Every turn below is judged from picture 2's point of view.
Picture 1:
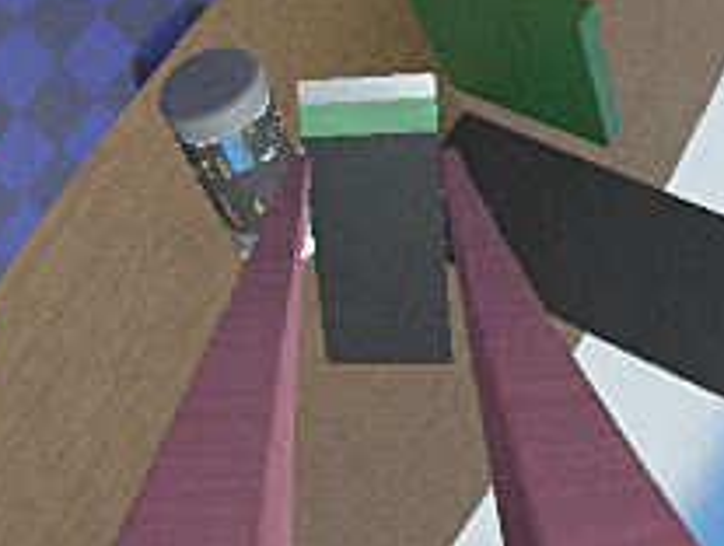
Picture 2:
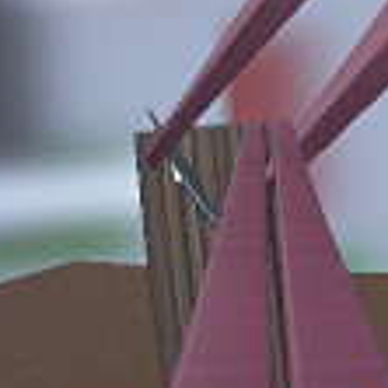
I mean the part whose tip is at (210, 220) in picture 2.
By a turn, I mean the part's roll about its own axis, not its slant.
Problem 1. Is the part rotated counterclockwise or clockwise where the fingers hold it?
Clockwise
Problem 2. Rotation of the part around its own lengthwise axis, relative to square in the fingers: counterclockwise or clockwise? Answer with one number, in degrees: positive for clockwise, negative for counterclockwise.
9.9
